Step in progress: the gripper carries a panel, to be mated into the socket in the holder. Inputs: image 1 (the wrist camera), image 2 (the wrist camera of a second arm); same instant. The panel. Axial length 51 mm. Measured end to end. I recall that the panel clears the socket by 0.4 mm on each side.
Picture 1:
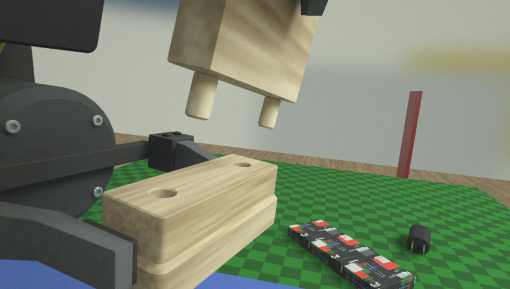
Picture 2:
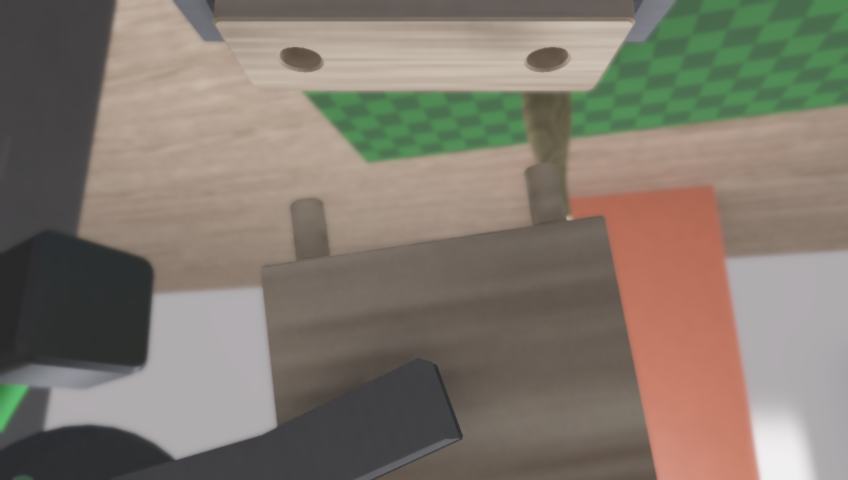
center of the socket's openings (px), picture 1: (208, 175)
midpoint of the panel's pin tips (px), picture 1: (237, 123)
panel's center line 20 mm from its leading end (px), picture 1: (255, 53)
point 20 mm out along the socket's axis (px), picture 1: (214, 110)
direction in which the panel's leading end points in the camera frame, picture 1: [-0.25, 0.96, 0.11]
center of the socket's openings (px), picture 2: (423, 60)
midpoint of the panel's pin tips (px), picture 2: (423, 183)
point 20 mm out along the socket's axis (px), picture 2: (423, 181)
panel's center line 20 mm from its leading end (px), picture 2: (441, 304)
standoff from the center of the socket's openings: 1.76 cm
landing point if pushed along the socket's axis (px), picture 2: (423, 86)
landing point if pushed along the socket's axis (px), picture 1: (231, 182)
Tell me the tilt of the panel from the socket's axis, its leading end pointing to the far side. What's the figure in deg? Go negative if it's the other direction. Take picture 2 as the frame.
-4
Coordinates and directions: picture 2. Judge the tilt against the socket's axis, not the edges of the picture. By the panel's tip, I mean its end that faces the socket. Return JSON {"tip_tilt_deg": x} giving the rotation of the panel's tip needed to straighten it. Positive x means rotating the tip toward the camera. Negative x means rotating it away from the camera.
{"tip_tilt_deg": -4}
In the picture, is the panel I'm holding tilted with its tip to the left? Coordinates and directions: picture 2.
Yes
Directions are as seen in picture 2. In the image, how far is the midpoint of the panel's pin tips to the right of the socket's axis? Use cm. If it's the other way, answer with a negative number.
-0.01
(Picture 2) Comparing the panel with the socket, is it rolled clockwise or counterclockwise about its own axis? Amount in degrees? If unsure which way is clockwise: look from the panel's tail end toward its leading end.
1° counterclockwise
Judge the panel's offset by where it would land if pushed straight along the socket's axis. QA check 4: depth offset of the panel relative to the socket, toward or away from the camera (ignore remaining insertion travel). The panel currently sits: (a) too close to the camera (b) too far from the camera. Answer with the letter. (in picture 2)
b
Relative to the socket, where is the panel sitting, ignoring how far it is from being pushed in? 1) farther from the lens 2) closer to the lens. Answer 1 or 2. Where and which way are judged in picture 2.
1
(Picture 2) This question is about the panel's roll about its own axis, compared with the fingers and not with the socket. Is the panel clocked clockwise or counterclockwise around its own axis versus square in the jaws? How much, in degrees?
25° clockwise
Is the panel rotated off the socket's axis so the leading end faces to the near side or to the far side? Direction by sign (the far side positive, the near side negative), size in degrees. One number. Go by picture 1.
-5
